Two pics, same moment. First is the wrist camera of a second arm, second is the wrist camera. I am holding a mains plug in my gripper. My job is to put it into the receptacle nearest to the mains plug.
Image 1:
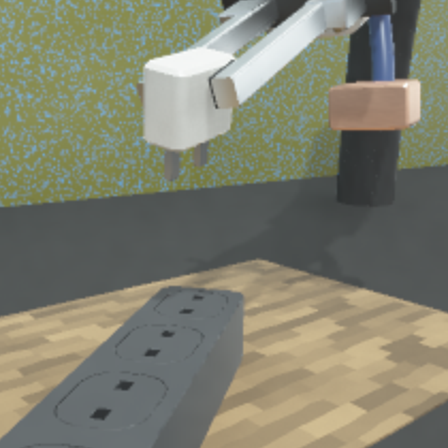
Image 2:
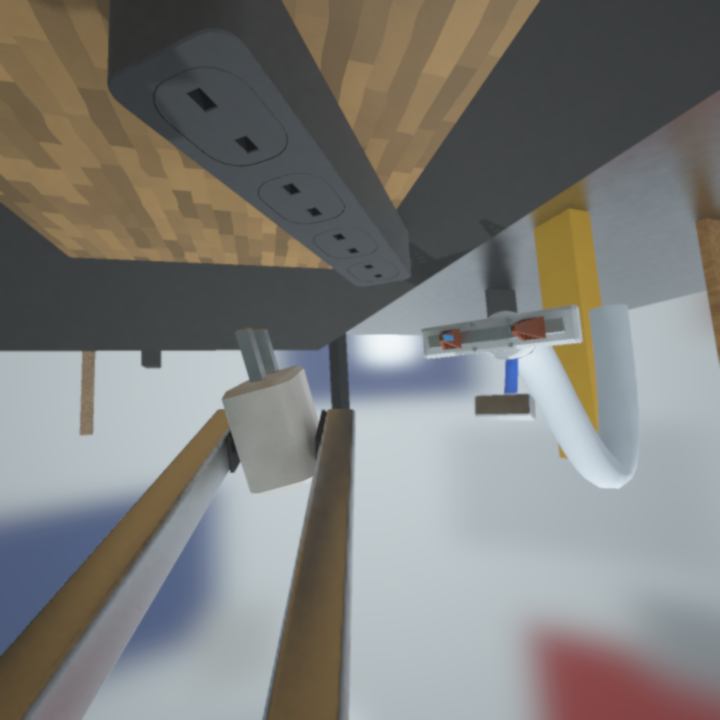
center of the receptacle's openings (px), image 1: (192, 303)
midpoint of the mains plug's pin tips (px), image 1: (186, 171)
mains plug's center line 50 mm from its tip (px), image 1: (192, 62)
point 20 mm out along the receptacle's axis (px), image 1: (192, 266)
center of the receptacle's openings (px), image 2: (226, 124)
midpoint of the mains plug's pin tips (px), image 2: (252, 329)
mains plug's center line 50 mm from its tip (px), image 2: (292, 463)
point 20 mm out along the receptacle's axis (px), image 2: (227, 179)
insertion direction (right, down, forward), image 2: [-0.06, -0.99, 0.11]
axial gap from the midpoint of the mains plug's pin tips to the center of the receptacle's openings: 69.0 mm
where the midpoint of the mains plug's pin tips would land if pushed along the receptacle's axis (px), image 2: (248, 147)
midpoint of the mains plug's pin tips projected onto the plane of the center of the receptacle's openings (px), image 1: (186, 311)
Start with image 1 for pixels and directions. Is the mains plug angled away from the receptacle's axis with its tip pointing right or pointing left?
left
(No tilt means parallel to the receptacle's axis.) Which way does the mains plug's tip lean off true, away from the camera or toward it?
Away
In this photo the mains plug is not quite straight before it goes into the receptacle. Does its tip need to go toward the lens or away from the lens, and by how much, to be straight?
Toward the lens, 16.4°
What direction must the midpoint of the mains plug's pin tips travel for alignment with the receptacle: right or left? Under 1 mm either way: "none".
right
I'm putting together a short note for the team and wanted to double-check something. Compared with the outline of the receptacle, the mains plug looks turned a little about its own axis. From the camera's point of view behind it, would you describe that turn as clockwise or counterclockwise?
Clockwise
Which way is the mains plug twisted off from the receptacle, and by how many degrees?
Clockwise, 20.5°
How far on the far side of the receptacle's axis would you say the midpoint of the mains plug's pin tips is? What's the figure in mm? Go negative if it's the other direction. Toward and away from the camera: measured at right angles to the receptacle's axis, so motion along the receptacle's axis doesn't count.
-11.6
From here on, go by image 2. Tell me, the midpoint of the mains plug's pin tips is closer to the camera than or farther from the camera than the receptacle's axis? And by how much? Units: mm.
farther, 9.5 mm
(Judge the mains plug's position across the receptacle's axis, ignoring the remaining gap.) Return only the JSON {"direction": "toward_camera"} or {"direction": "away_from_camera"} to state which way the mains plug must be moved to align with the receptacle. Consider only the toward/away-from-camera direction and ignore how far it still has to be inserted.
{"direction": "toward_camera"}
